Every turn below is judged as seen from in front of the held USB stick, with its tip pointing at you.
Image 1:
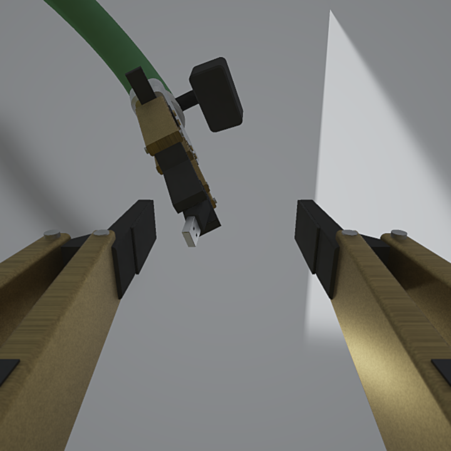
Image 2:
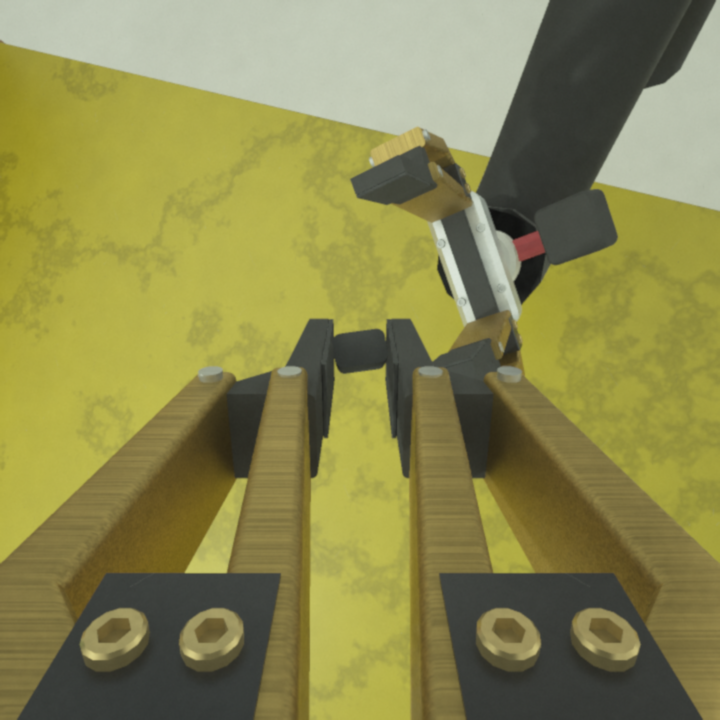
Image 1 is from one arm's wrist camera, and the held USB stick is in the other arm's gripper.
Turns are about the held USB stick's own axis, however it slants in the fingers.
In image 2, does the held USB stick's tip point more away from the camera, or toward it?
away

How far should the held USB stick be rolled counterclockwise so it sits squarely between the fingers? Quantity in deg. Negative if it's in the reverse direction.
8
